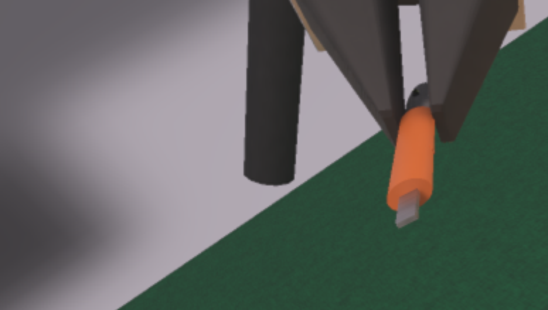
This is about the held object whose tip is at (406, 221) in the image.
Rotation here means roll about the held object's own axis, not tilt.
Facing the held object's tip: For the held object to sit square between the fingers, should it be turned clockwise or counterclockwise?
clockwise
